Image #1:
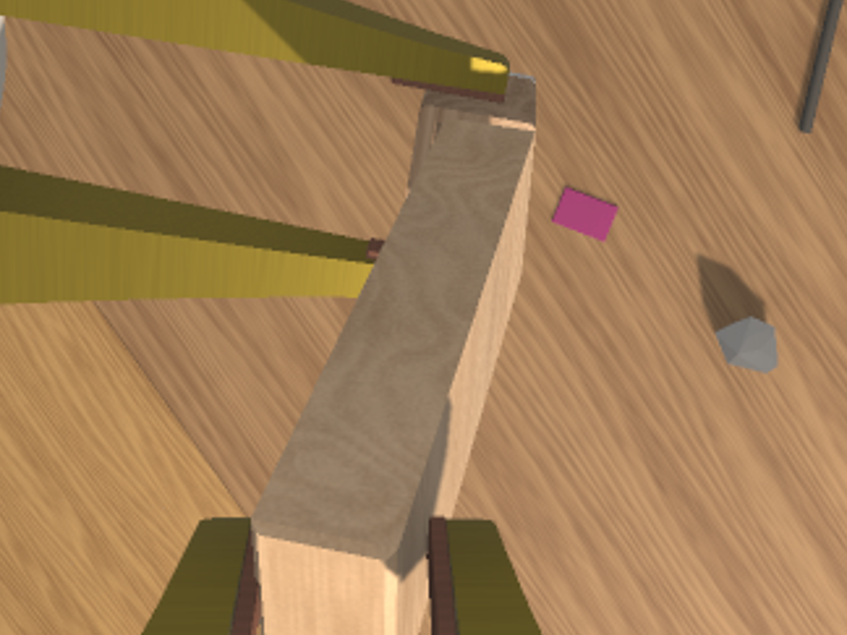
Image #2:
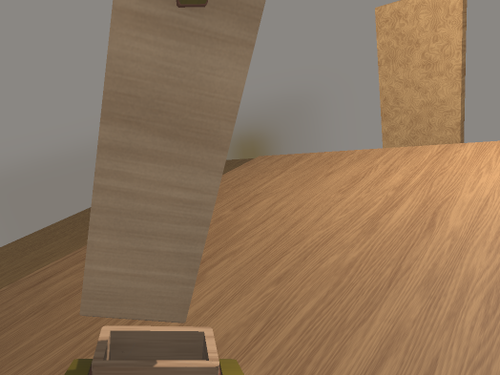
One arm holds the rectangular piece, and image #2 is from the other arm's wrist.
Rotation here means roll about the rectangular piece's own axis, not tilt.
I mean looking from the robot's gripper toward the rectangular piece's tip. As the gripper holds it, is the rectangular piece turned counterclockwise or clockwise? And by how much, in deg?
Counterclockwise, 2°
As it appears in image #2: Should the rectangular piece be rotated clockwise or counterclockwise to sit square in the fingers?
Clockwise
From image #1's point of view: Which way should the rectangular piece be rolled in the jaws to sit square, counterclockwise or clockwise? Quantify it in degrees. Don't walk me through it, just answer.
Clockwise, 2°
